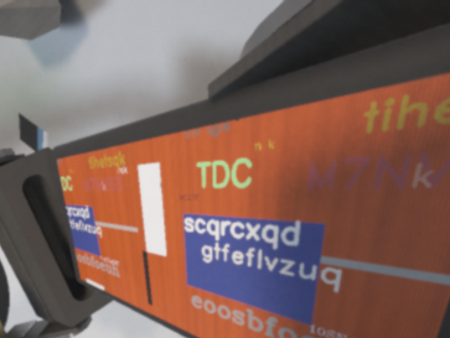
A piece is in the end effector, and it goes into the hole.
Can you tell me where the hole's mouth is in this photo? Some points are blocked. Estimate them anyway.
(60, 241)

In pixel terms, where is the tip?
(73, 219)

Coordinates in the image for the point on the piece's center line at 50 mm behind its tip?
(178, 236)

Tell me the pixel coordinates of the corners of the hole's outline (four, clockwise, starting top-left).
(17, 182), (42, 170), (97, 292), (76, 305)

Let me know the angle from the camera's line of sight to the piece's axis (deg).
28 degrees

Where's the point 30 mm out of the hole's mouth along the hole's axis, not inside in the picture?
(100, 233)

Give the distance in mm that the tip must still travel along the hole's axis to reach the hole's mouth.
9.8 mm

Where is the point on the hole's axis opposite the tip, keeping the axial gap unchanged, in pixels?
(71, 238)

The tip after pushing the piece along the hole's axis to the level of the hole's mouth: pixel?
(62, 223)

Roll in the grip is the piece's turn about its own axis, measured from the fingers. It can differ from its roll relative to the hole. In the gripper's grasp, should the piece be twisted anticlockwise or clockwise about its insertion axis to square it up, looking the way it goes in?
Clockwise

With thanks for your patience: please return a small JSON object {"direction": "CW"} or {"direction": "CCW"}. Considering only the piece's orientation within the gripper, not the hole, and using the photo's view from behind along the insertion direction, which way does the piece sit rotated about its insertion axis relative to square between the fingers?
{"direction": "CCW"}

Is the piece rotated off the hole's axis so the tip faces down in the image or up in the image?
Up

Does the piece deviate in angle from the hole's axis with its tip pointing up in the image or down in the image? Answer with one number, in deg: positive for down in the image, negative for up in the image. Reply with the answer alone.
-12

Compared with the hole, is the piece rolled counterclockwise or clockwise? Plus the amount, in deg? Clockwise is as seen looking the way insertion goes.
Clockwise, 8 degrees

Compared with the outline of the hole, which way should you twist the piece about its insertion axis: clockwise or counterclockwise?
Twist it counterclockwise.

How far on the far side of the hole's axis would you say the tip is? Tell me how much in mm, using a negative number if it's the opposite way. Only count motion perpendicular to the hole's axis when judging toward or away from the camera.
+2.4

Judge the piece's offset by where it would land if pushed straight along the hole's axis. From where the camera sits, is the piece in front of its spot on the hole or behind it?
behind

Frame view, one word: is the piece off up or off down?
up

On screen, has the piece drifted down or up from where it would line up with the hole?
Up
